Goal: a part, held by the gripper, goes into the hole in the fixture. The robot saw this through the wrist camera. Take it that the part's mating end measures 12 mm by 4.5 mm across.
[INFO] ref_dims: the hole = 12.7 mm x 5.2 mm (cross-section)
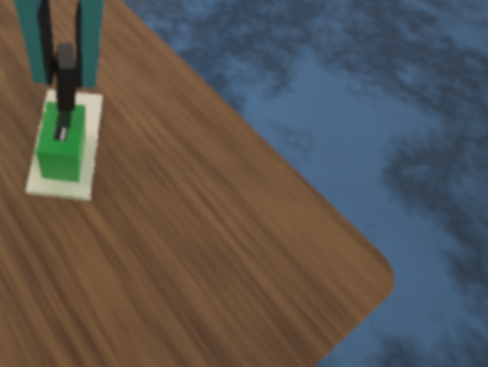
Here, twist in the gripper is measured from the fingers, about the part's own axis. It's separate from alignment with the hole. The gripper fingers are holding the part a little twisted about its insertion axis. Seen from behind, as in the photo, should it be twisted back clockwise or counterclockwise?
Clockwise

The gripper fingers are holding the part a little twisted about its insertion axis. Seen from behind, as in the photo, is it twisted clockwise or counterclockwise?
Counterclockwise

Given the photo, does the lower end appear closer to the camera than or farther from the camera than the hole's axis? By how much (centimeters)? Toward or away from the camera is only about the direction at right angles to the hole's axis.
Farther, 0.4 cm

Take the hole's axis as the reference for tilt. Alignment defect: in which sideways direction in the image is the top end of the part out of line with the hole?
Right

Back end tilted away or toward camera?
away

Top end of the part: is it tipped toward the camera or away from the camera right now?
away

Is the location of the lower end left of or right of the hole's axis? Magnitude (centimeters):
Right, 0.1 cm

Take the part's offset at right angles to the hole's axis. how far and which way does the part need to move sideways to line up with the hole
1 mm left

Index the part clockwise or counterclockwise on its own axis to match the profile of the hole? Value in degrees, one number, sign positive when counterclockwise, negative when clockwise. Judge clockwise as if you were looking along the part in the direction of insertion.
-13

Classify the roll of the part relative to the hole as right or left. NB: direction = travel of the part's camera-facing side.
Right
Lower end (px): (64, 116)
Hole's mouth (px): (61, 127)
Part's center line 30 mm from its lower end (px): (66, 63)
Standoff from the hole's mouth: 0.1 cm
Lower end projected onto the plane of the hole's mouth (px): (64, 118)
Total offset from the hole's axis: 0.5 cm
